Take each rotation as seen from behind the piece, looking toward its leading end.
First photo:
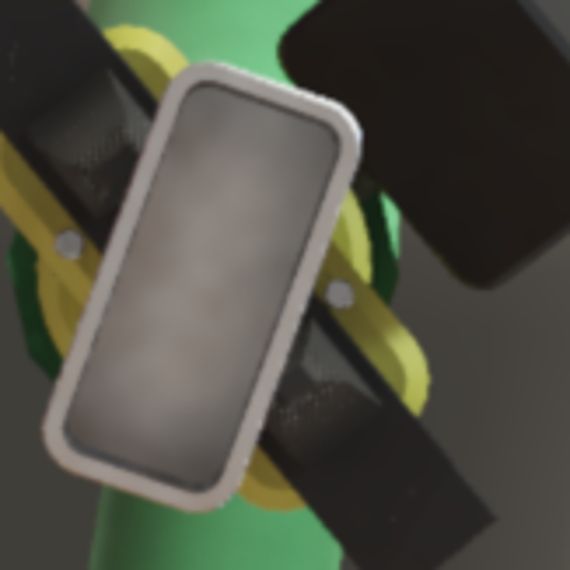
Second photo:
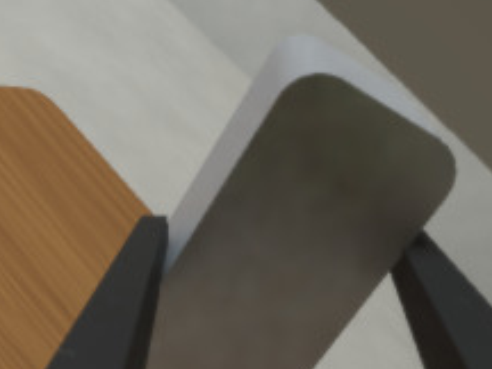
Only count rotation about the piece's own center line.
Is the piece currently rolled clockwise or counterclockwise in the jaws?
clockwise

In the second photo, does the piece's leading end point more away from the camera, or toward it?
away
